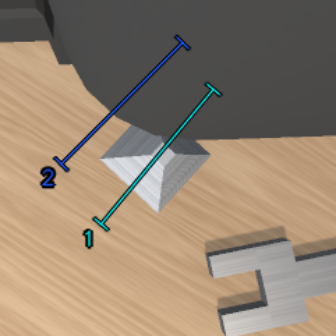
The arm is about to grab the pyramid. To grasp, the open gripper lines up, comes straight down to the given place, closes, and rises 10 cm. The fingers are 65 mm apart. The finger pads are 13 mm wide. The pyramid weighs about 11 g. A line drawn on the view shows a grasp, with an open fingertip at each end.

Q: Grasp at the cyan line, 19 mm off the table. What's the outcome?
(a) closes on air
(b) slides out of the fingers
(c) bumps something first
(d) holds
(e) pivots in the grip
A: d
